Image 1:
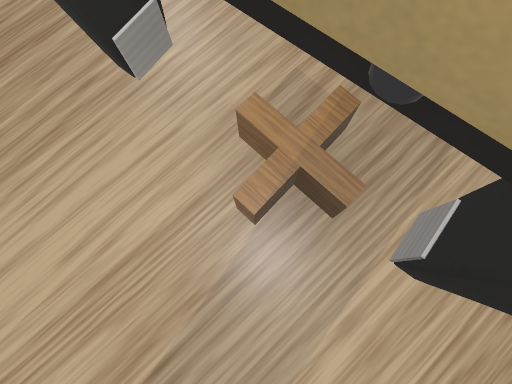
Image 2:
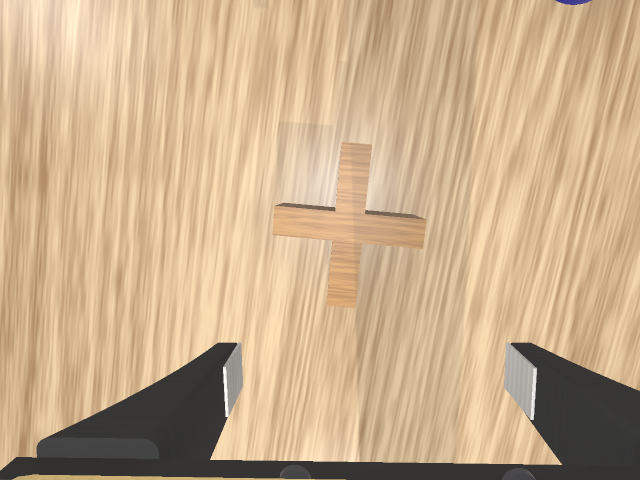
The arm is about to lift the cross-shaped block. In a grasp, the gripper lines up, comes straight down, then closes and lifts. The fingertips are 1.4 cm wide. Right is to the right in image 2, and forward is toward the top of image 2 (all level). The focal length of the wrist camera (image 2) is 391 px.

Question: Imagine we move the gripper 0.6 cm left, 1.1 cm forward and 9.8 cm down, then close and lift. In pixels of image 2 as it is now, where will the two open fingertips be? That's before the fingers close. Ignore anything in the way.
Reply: (273, 264) and (418, 263)

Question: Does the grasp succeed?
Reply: Yes.

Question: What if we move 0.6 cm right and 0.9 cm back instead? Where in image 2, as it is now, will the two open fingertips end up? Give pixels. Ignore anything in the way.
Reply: (262, 391) and (523, 392)

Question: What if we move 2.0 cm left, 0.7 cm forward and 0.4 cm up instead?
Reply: (173, 345) and (442, 346)

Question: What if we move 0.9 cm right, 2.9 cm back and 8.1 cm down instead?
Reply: (298, 346) and (452, 346)

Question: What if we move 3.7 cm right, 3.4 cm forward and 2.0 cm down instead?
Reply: (358, 245) and (597, 243)
